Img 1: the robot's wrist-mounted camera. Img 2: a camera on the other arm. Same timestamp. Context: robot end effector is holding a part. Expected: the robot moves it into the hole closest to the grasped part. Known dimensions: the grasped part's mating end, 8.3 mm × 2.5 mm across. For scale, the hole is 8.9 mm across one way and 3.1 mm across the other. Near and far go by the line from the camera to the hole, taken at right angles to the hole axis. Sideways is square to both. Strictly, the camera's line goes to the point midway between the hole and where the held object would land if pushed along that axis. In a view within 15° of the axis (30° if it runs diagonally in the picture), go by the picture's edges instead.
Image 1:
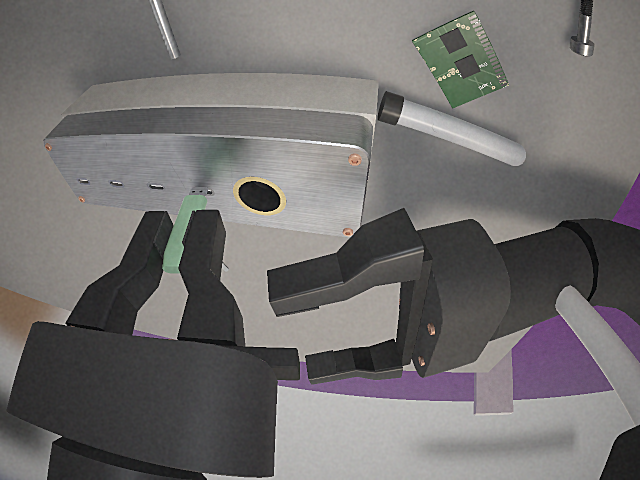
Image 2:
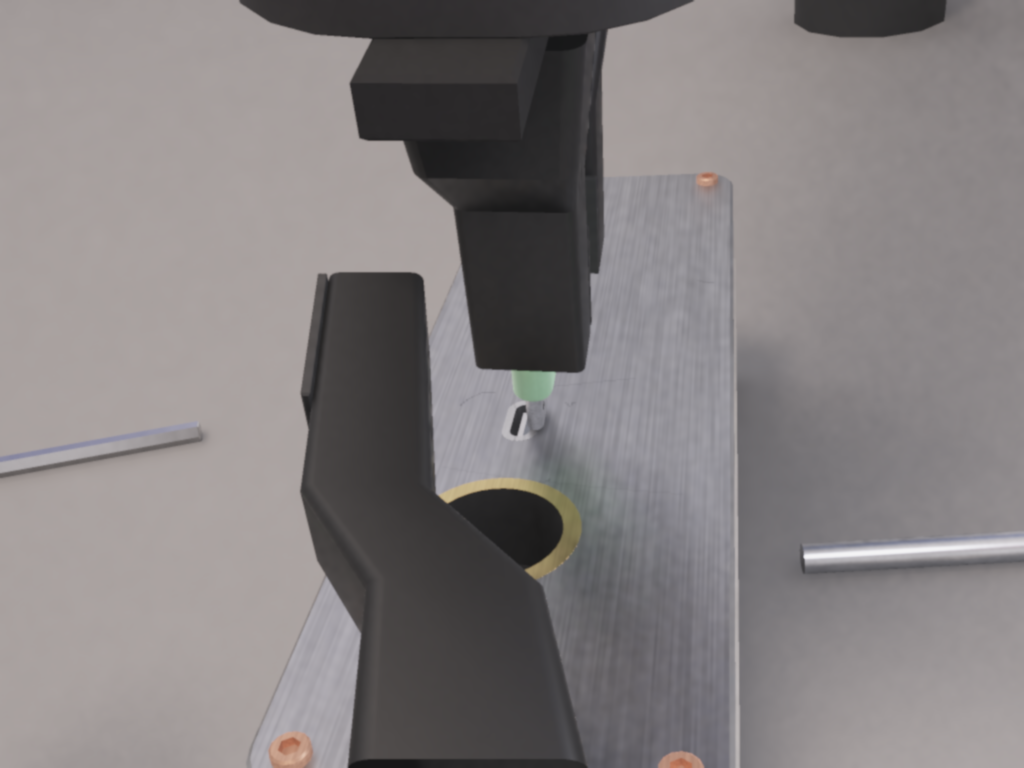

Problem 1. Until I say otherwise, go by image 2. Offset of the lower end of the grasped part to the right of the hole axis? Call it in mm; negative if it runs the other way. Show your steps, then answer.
Tip at (538, 412), hole at (522, 420)
Gap along the axis ≈ 0.8 mm
Pushed straight in, it lands at (538, 417)
Its miss has a component of 16.5 px right
Scale that way ≈ 6.45 px/mm
Offset = 16.5 / 6.45 = 2.6 mm
=> +2.6
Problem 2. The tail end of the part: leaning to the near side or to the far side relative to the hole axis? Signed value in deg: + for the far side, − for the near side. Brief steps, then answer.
Tip at (538, 412)
10 mm back along its center line: (534, 363)
If it were straight, that would be at (532, 357)
The difference has a component of 5.9 px to the near side
At about 3.35 px/mm, that's 5.9 / 3.35 = 1.8 mm
Its tail end leans asin(1.8 / 10) = 10° that way, so its tip points to the far side
=> -10
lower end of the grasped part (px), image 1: (199, 188)
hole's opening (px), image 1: (203, 191)
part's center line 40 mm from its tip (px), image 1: (175, 261)
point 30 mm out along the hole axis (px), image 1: (177, 244)
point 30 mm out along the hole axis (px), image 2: (501, 243)
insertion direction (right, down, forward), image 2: [0.10, 0.85, 0.52]
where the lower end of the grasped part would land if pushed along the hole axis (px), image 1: (200, 187)
